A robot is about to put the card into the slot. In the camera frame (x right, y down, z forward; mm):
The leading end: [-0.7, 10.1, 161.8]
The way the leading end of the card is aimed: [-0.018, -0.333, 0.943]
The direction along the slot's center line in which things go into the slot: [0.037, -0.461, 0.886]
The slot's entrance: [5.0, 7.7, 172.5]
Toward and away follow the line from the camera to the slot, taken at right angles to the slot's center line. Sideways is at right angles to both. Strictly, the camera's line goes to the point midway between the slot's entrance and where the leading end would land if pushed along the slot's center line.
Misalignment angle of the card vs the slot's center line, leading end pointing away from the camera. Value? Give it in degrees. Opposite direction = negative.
8.1
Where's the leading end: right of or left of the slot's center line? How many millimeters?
Left, 5 mm
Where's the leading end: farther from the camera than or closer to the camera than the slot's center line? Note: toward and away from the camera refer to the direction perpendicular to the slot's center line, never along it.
Closer
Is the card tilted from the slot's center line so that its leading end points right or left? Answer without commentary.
Left
